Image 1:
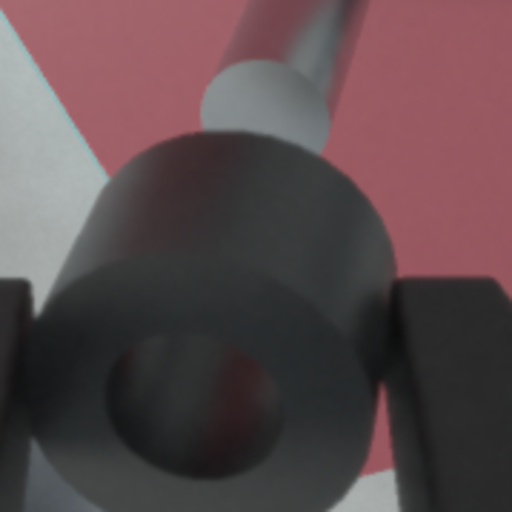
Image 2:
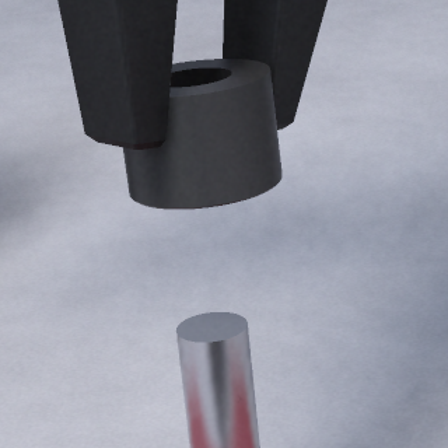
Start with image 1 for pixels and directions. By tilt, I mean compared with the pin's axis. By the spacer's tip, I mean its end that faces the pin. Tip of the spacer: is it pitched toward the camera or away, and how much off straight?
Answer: Away, 3.2°

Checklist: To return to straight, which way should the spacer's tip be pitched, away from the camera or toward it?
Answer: The tip should be pitched 3.2° toward the camera.

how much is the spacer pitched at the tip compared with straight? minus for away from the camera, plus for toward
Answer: -3.2°

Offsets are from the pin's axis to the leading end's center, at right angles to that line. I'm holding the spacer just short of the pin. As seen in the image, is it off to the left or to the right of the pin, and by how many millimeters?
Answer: To the right, 2 mm

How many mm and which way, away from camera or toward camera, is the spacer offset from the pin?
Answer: 1 mm toward the camera.

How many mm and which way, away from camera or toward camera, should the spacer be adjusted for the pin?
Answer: 1 mm away from the camera.

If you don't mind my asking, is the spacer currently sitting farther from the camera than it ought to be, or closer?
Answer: closer
